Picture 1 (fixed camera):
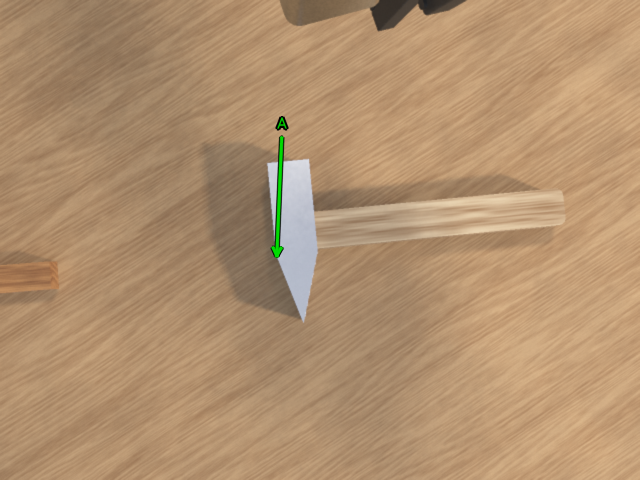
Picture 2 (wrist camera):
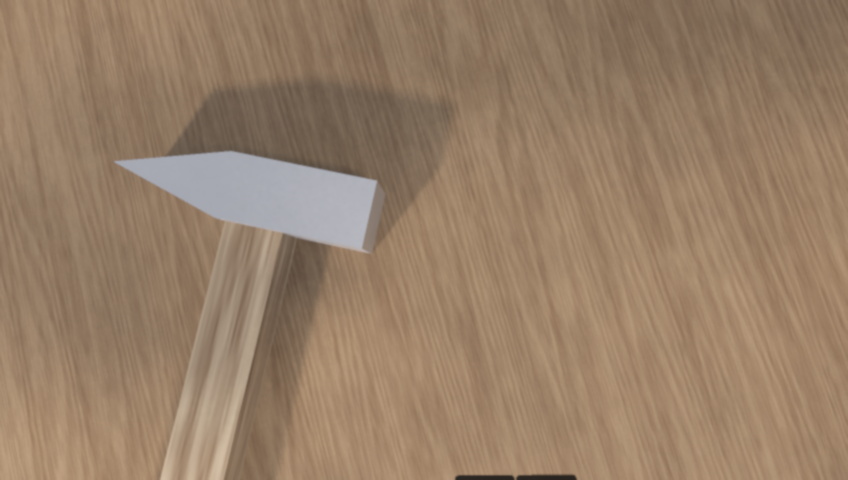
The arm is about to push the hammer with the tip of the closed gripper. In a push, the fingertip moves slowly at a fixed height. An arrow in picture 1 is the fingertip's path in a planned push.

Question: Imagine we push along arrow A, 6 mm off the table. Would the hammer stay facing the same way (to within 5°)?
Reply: No.

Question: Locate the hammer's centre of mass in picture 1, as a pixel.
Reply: (308, 226)
